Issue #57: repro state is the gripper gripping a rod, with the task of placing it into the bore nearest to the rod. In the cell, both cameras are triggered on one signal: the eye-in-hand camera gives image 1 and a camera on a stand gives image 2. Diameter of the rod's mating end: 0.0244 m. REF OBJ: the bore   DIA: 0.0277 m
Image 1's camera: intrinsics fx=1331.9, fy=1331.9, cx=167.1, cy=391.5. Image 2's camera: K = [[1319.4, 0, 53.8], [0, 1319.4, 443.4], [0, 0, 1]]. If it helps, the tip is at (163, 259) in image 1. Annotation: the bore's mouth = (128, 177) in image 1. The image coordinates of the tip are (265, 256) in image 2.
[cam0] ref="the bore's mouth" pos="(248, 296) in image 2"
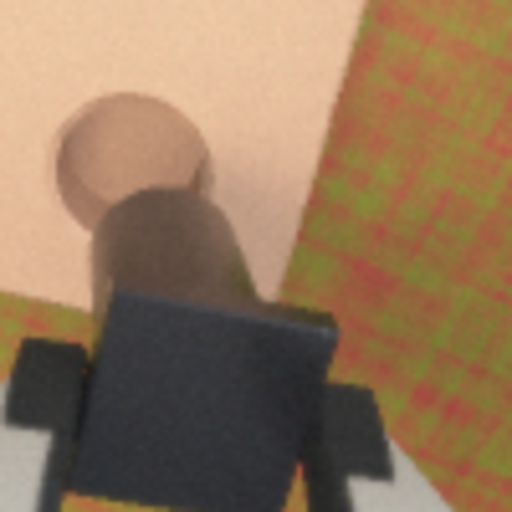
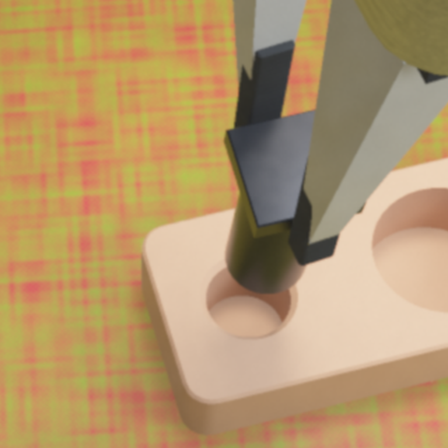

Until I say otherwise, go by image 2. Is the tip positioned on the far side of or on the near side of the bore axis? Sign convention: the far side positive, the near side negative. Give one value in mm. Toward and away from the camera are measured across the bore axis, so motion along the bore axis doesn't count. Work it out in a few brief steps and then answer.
Image 2: tip at (265, 256), bore at (248, 296)
Image 1: tip at (163, 259), bore at (128, 177)
Let g be the gap along the axis, d the offset away from image 2's camera, and s the offset to the right in image 2
s ≈ 3.0 mm
In image 2 it looks 12.3 mm out along the axis: 0.49 g + 0.87 d - 0.01 s = 12.3
In image 1 it looks 11.8 mm out along the axis: 0.29 g - 0.47 d - 0.84 s = 11.8
Solving: g = 37.8 mm, d = -7.1 mm
Final answer: -7.1
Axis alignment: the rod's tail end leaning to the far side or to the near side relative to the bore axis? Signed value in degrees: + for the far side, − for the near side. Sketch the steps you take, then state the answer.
If it were straight, the rod would be seen about 31° from end-on
It's seen about 26° from end-on
Its tail end leans 31 - 26 = 5° to the near side, so its tip points to the far side
Final answer: -5
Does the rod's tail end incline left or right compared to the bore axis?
Right
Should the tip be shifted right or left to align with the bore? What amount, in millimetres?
Left, 3.0 mm
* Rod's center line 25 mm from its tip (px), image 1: (177, 320)
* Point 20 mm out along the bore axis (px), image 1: (123, 210)
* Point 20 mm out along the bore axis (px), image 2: (254, 264)
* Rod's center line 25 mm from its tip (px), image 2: (278, 218)
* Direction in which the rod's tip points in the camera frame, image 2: [0.02, 0.28, 0.96]
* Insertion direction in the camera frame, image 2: [0.05, 0.38, 0.92]
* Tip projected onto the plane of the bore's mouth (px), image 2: (254, 317)
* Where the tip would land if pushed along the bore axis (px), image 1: (169, 189)
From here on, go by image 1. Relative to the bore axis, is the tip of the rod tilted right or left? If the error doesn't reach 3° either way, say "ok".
Left
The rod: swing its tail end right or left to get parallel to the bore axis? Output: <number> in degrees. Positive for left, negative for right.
6
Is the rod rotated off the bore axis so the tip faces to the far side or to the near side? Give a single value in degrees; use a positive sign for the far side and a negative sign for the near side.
0
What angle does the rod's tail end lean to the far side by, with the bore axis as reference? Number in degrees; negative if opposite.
0
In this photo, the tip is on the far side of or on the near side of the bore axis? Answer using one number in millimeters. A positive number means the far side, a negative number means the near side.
1.3
